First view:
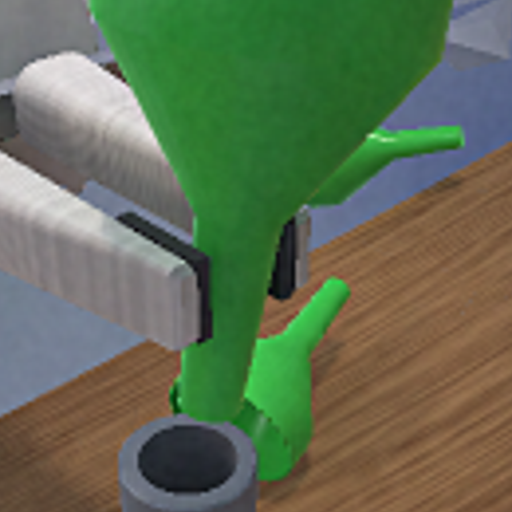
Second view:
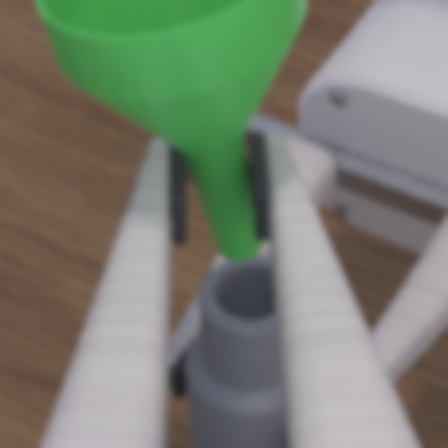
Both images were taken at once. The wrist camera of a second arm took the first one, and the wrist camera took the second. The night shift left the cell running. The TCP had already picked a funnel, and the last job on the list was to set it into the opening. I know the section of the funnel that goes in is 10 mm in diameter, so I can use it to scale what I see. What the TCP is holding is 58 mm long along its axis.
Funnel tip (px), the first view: x=209, y=404
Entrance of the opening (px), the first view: x=187, y=458
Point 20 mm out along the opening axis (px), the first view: x=184, y=338
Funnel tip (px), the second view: x=240, y=244
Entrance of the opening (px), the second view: x=251, y=291
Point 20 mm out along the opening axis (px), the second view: x=251, y=215
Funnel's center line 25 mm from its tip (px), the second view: x=211, y=139
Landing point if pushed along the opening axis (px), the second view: x=241, y=282
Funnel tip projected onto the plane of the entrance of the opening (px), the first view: x=209, y=462
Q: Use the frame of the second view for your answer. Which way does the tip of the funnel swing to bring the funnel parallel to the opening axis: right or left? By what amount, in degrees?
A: 10° left
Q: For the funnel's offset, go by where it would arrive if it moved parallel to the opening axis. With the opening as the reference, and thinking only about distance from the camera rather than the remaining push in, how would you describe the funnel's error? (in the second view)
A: Further from the camera than the target
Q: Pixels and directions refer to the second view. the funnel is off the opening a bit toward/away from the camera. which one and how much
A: away, 2.4 mm
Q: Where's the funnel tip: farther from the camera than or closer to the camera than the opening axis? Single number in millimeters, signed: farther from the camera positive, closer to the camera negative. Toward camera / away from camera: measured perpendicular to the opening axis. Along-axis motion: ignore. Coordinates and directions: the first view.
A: -0.8
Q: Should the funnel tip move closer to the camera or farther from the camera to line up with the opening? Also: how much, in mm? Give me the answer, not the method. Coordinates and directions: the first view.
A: 0.8 mm farther
